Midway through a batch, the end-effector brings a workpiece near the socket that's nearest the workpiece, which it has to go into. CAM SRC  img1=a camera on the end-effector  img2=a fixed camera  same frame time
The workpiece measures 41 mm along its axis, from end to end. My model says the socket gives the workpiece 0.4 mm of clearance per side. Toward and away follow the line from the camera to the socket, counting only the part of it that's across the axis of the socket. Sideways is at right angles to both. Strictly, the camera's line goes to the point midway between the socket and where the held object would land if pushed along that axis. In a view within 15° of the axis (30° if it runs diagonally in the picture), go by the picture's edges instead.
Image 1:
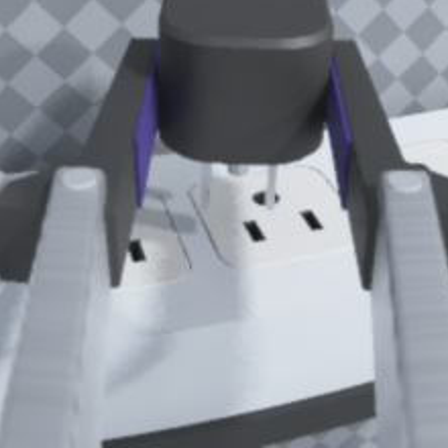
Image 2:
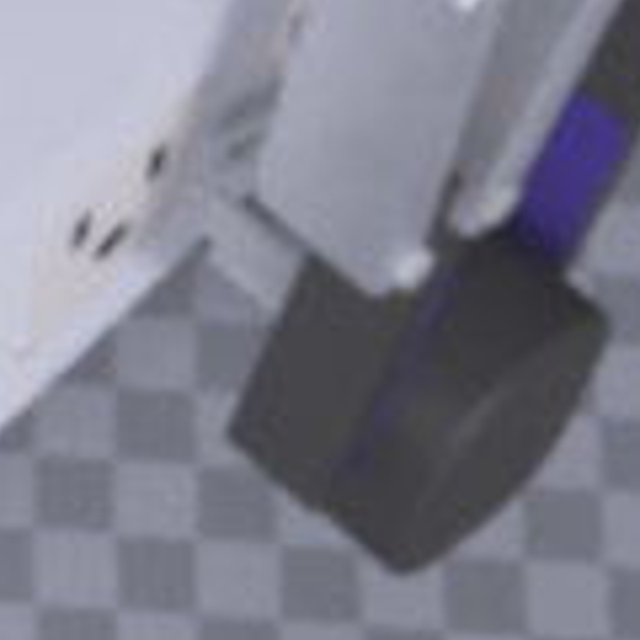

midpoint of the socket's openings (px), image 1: (274, 212)
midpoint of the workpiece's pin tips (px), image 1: (237, 187)
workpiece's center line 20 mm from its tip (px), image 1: (241, 101)
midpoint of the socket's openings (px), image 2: (115, 217)
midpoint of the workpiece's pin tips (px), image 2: (233, 213)
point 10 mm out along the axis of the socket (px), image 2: (181, 274)
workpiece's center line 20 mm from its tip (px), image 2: (366, 328)
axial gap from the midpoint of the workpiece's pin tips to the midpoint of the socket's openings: 9.5 mm
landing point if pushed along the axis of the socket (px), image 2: (169, 159)
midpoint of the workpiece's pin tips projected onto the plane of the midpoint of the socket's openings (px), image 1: (237, 225)
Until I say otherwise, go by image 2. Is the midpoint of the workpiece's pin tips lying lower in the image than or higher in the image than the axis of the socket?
higher
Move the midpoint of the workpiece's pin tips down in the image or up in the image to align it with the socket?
down
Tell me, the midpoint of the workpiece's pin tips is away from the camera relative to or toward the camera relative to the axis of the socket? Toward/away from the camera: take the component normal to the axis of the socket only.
away
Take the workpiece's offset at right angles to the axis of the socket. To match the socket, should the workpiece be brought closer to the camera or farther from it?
Closer
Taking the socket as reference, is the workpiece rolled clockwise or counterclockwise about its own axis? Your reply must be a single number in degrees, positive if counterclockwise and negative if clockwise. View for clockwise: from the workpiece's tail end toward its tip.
-18.0
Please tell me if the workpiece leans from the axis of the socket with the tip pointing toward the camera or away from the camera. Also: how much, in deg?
2.1° away
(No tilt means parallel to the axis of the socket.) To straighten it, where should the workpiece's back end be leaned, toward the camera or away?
It should be leaned away from the camera.
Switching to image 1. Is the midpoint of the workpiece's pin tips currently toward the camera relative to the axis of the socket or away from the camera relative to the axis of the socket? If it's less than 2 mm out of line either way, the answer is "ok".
toward
